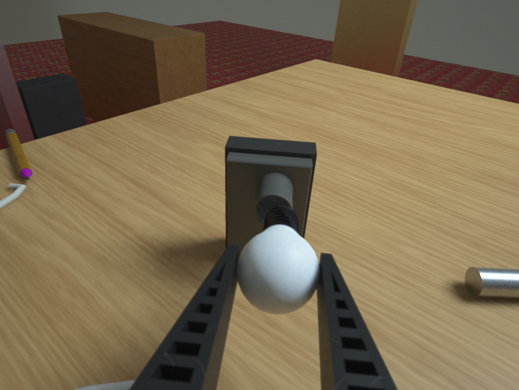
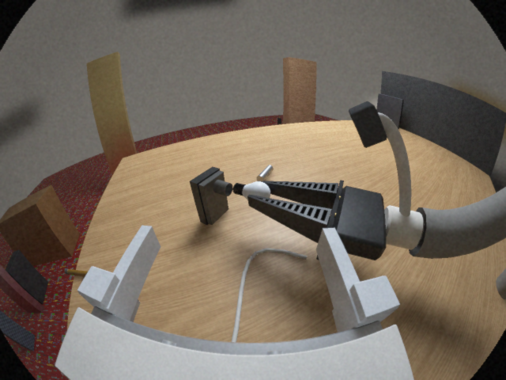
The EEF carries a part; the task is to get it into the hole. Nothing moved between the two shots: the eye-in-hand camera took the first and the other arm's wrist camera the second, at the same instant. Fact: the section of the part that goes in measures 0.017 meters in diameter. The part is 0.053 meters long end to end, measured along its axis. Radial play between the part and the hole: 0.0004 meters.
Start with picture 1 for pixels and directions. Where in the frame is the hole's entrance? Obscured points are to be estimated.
(272, 211)
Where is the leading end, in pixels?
(281, 219)
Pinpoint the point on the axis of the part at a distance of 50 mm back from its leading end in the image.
(276, 295)
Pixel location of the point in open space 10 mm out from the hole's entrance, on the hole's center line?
(271, 223)
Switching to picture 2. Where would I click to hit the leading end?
(236, 188)
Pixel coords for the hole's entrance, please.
(228, 189)
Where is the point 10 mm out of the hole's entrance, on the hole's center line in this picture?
(234, 191)
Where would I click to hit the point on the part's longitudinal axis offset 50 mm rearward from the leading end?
(266, 195)
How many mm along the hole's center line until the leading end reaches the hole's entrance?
9.8 mm
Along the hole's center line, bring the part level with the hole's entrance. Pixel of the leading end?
(230, 186)
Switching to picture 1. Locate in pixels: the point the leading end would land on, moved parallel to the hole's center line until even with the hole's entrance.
(282, 207)
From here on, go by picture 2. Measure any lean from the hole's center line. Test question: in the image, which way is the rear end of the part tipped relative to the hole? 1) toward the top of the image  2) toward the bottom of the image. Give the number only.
1
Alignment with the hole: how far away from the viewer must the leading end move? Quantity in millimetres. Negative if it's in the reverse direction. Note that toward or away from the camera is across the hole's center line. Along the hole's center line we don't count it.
-2.1
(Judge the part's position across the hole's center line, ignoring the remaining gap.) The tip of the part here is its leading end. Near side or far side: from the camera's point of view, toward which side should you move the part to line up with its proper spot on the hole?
Near side
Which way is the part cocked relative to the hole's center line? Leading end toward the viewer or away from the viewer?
Away
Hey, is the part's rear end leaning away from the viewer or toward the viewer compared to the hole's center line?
Toward
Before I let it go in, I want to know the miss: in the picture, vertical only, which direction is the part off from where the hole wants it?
Up
